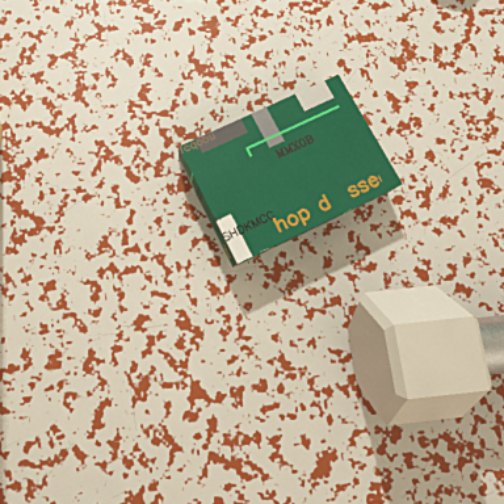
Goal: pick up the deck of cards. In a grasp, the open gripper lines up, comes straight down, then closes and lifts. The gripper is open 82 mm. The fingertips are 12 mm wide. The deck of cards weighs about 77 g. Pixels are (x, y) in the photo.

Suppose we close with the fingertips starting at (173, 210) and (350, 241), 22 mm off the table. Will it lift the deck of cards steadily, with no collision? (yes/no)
no
